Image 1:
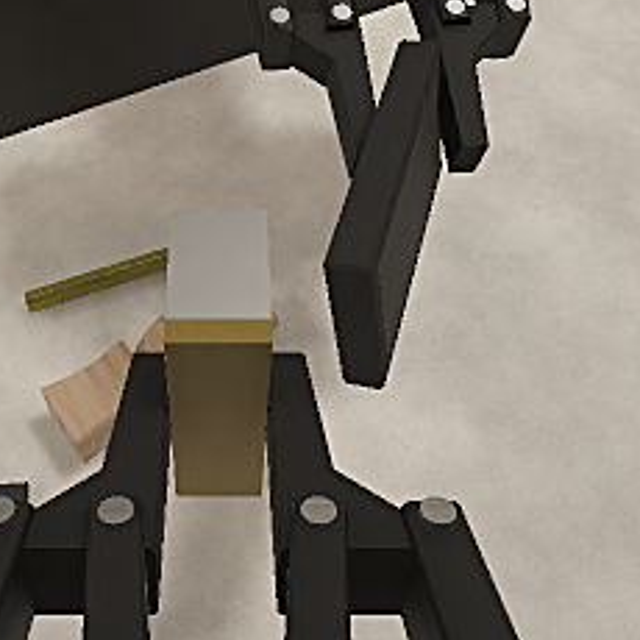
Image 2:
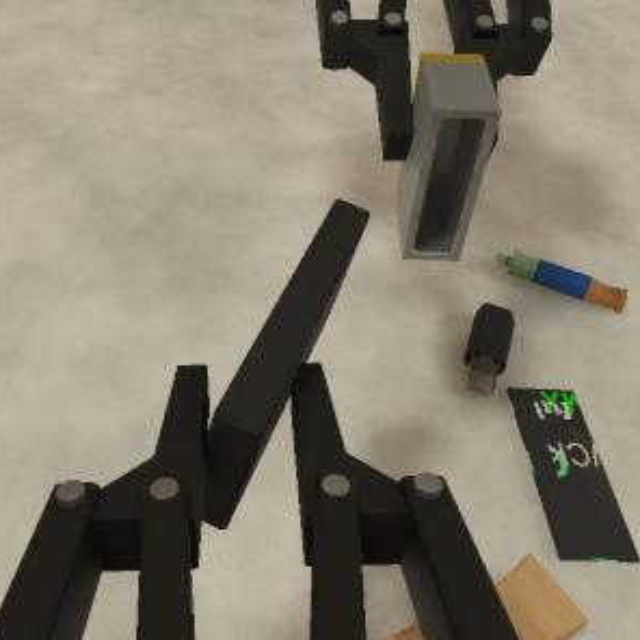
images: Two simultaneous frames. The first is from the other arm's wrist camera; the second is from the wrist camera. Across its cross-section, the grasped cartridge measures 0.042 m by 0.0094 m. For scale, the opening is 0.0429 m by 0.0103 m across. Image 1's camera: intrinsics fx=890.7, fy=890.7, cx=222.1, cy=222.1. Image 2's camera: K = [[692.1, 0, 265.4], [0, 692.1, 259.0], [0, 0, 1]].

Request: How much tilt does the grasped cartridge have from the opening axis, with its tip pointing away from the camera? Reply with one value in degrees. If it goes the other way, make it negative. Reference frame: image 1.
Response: 2

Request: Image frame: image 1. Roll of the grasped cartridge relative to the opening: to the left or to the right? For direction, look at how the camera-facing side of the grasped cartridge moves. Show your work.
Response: Across its tip, its midline runs from (336, 330) to (373, 336)
Matched to the opening, that would run from (336, 328) to (373, 338)
So it's rolled about 11° to the left
Final answer: left

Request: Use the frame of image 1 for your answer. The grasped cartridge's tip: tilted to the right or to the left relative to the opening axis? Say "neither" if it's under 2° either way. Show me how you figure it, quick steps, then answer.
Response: Tip at (354, 333)
50 mm back along its center line: (405, 162)
If it were straight, that would be at (333, 163)
The difference has a component of 70.5 px to the right
At about 4.24 px/mm, that's 70.5 / 4.24 = 16.6 mm
Its rear end leans asin(16.6 / 50) = 19° that way, so its tip points to the left
Final answer: left

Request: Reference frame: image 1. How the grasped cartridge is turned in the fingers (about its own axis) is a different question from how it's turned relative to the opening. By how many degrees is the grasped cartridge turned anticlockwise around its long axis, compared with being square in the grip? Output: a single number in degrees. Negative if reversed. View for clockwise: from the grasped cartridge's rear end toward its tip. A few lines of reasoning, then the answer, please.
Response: Across its tip, its midline runs from (336, 330) to (373, 336)
Square in the fingers, that would run from (336, 327) to (373, 338)
So it's rolled about 12° clockwise
Final answer: -12

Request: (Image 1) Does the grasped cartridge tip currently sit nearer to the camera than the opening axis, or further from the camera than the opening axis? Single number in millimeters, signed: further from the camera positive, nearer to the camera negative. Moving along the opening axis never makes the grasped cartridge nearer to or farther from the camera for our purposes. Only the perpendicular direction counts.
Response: 21.7

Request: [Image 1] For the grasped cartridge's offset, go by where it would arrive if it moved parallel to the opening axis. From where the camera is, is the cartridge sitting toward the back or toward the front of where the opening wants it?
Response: back
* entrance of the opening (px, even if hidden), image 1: (219, 302)
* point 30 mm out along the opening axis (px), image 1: (219, 185)
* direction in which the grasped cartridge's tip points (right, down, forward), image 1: [-0.33, 0.73, -0.60]
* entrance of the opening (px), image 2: (446, 192)
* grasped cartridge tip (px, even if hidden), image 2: (332, 261)
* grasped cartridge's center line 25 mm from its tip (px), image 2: (299, 324)
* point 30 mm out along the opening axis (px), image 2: (464, 279)
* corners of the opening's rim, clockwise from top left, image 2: (442, 119), (487, 121), (451, 254), (413, 252)
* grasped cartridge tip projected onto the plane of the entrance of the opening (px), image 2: (332, 243)
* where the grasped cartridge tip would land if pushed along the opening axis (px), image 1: (358, 362)

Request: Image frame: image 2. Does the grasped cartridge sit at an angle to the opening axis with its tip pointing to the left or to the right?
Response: right
